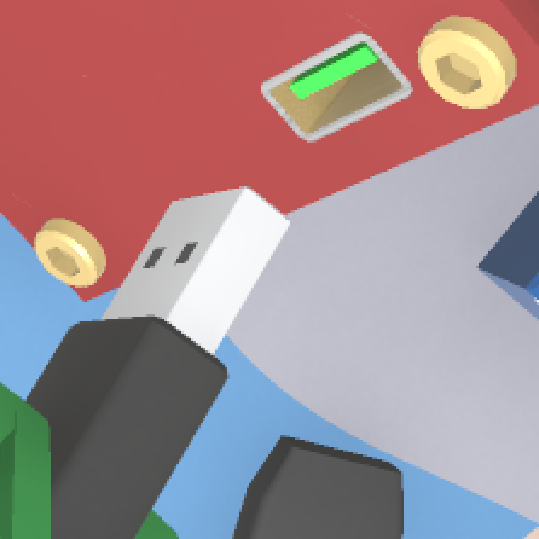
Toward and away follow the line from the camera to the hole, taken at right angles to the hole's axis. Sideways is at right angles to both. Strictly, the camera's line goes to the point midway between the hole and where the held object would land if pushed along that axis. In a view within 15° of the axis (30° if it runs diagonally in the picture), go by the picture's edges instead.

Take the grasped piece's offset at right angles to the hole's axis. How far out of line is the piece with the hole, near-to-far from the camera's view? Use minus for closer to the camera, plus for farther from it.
+2 mm
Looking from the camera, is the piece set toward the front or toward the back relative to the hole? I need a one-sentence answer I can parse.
It is set toward the back.
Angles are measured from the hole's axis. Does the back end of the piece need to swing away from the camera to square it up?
No
